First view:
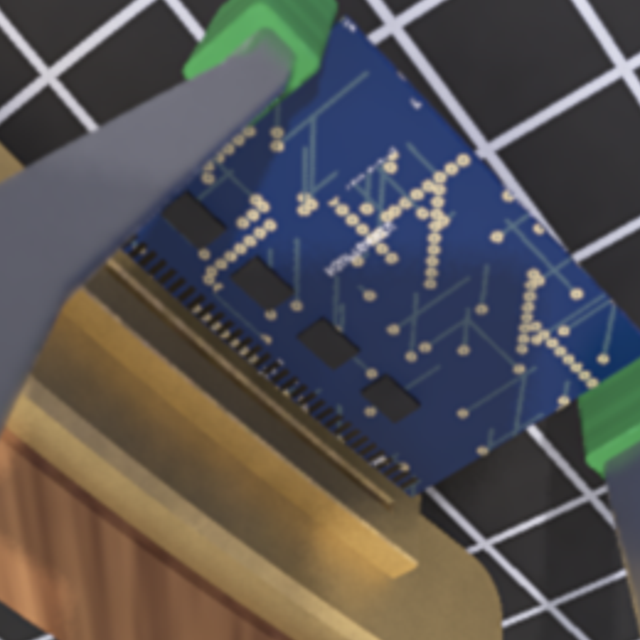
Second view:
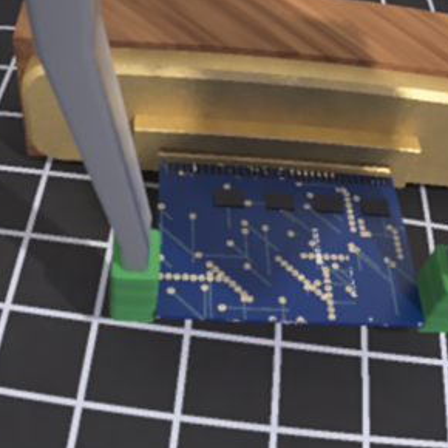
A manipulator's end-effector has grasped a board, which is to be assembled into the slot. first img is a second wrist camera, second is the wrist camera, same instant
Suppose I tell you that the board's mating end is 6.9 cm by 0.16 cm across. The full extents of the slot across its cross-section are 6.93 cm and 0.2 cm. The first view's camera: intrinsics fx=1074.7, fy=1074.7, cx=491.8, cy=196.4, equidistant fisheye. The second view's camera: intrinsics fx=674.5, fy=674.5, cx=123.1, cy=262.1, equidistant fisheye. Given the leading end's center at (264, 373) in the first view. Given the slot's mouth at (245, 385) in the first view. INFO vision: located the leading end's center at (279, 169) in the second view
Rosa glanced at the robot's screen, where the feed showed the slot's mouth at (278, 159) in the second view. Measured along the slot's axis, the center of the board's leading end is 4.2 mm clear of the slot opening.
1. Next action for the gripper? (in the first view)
It's lined up and straight, so slide it straight in.
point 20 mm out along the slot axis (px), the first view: (336, 322)
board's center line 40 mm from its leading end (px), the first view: (460, 234)
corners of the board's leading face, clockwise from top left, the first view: (108, 231), (405, 487), (405, 494), (105, 236)
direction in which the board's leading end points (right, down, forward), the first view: [-0.78, 0.56, 0.30]
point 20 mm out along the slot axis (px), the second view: (285, 213)
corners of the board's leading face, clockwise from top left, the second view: (164, 161), (387, 176), (386, 179), (163, 165)
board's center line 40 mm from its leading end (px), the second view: (293, 288)
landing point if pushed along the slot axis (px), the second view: (278, 159)
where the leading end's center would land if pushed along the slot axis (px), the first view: (246, 386)

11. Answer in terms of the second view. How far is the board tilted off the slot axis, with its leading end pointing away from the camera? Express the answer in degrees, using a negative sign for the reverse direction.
-0.3

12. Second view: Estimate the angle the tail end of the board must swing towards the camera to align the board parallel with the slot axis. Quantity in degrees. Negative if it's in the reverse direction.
0.3
